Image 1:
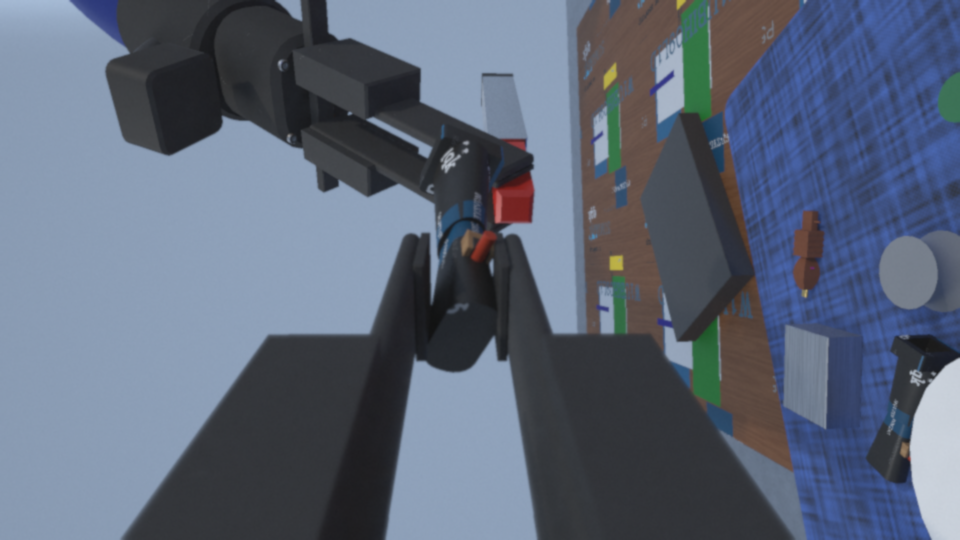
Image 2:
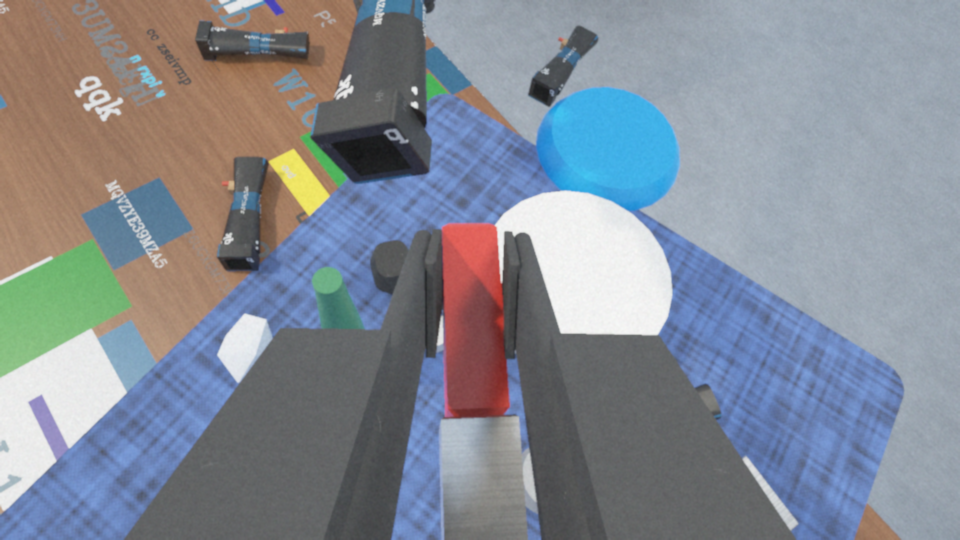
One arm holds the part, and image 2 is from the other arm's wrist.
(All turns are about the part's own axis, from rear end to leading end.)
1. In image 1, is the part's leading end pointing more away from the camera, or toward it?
away

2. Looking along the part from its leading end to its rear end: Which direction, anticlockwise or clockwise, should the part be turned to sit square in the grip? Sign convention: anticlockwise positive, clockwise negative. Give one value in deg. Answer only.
-23
